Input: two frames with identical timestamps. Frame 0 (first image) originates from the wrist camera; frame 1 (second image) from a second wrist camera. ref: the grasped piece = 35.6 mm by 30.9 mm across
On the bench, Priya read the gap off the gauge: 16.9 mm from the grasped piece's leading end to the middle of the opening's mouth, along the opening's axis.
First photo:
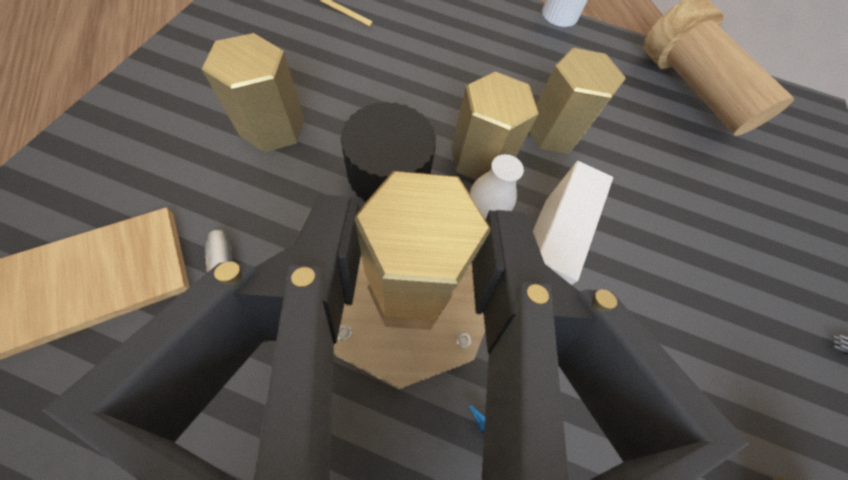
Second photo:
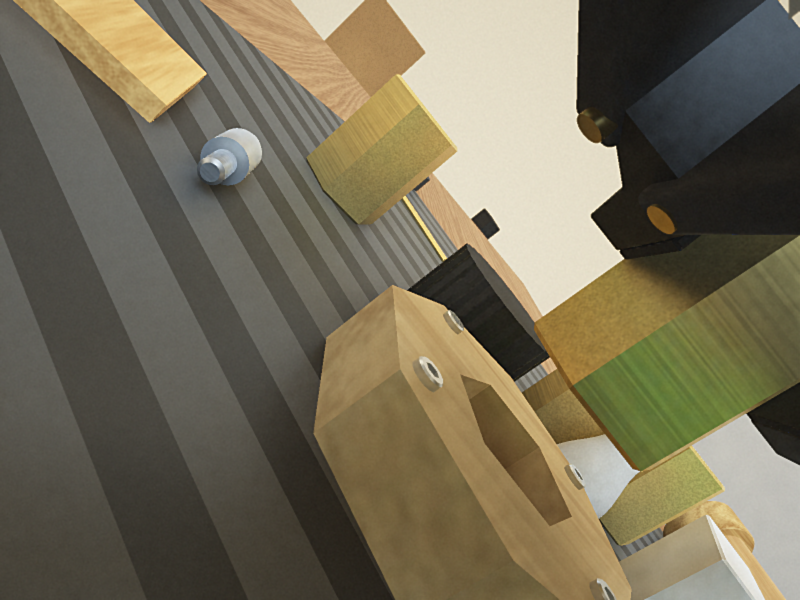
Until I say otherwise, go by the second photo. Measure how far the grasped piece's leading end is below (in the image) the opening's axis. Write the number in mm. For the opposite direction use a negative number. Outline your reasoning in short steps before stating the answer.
Leading end at (588, 398), opening at (515, 445)
Gap along the axis ≈ 16.9 mm
Pushed straight in, it lands at (515, 445)
Its miss has a component of 0.1 px toward the top of the picture
Scale that way ≈ 5.34 px/mm
Offset = 0.1 / 5.34 = 0.0 mm
Final answer: 0.0
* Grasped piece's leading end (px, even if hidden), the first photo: (413, 277)
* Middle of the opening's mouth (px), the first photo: (410, 290)
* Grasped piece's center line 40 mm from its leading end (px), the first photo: (422, 229)
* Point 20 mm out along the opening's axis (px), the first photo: (413, 274)
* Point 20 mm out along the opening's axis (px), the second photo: (602, 389)
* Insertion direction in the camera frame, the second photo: [-0.76, 0.60, 0.25]
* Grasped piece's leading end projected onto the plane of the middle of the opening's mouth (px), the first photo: (410, 290)
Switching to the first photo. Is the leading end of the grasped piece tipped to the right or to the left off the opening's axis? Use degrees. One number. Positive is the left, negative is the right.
0
